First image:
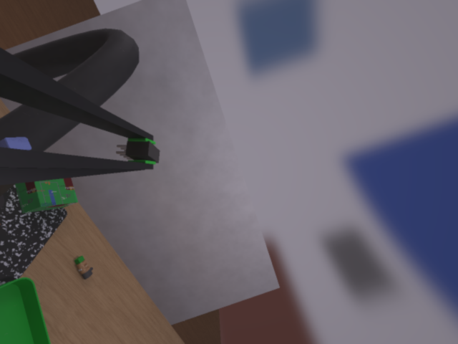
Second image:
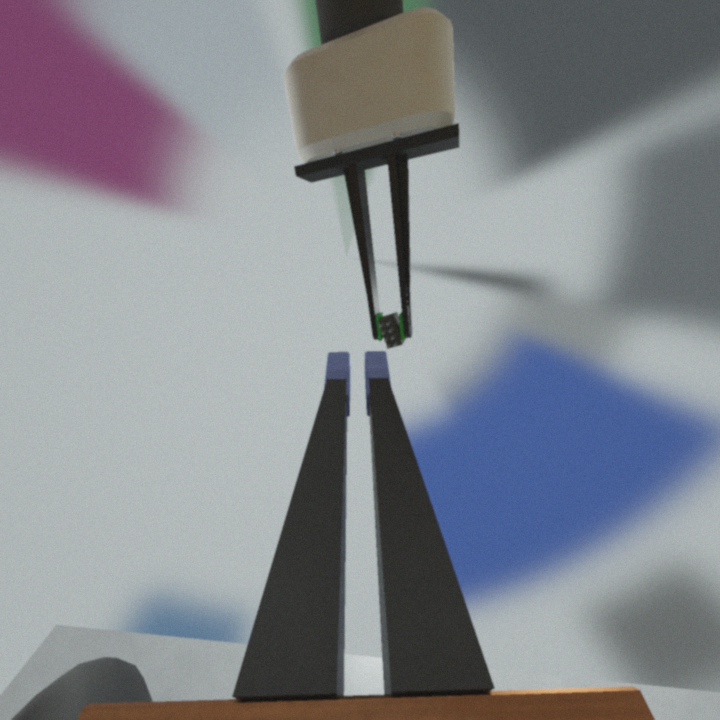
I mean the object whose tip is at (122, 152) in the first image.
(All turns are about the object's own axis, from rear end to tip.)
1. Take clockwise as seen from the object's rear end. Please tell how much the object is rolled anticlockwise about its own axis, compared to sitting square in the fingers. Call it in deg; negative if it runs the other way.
-13
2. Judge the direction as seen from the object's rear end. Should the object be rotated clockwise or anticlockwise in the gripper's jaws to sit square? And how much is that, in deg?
13° anticlockwise
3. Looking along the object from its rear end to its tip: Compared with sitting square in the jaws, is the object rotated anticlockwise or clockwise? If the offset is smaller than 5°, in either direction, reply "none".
Clockwise
